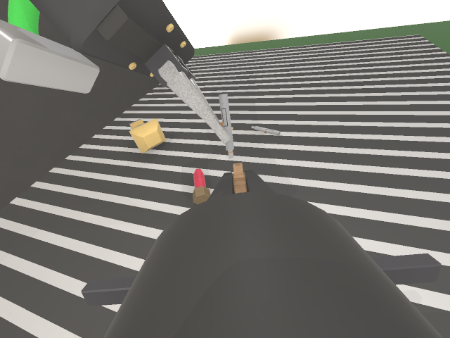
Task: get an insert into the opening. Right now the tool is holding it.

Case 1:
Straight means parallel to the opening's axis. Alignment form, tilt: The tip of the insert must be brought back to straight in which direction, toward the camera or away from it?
The tip must be brought back 6.4° away from the camera.
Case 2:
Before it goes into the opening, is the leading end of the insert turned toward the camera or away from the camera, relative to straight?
toward
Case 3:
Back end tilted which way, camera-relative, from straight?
Away from the camera.
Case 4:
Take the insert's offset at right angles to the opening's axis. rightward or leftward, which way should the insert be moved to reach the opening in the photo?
rightward
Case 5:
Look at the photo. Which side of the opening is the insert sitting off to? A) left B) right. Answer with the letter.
A
